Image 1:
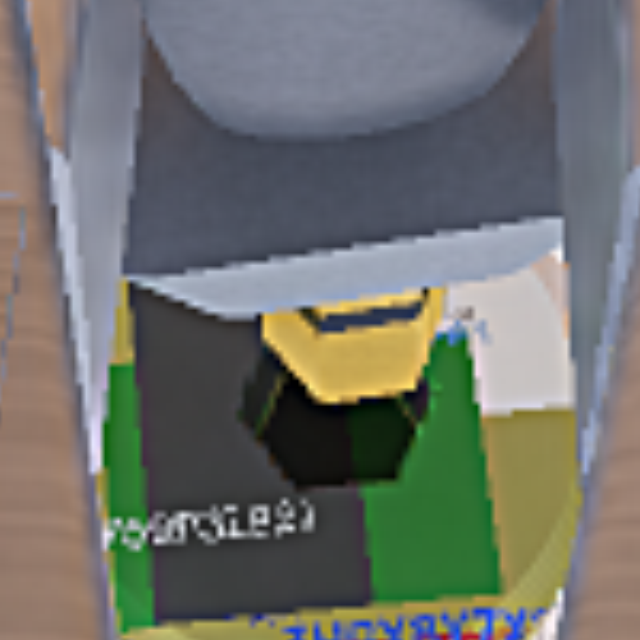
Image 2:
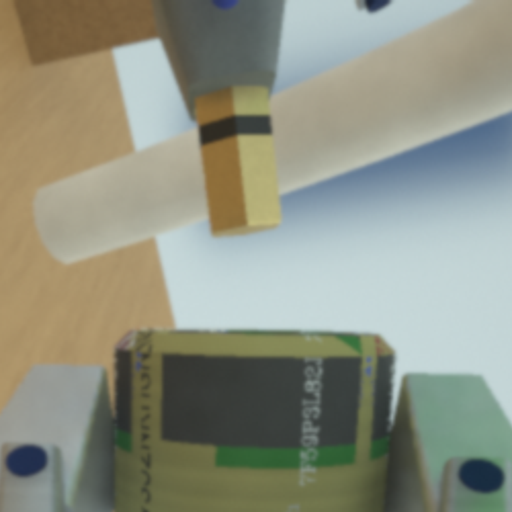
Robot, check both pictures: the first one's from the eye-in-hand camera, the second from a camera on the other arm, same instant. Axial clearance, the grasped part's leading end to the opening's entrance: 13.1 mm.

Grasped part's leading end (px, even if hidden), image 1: [354, 326]
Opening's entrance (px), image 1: [336, 399]
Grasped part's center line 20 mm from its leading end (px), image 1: [353, 172]
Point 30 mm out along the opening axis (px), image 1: [331, 273]
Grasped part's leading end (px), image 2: [245, 230]
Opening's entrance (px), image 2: [251, 331]
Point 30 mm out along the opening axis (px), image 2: [260, 89]
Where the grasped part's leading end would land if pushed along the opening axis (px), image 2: [242, 331]
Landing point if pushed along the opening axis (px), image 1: [354, 377]
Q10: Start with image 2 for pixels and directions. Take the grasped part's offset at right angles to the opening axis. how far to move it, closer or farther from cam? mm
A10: closer, 1.3 mm
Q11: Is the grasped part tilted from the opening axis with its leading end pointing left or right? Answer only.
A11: Right
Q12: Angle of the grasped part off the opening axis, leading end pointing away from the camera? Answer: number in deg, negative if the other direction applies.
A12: -1
